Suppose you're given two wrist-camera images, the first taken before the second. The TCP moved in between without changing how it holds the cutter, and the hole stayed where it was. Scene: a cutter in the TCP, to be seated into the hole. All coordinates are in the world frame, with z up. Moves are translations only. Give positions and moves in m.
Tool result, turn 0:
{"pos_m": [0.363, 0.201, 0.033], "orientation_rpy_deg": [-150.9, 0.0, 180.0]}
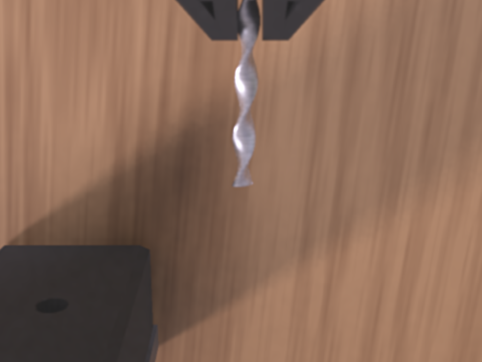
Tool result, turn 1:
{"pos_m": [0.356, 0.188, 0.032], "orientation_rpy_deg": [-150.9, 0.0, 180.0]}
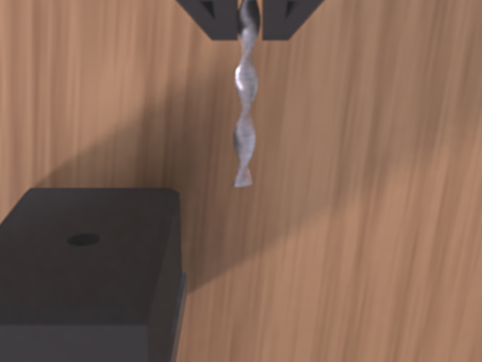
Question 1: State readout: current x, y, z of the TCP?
[0.356, 0.188, 0.032]
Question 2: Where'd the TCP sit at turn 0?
[0.363, 0.201, 0.033]
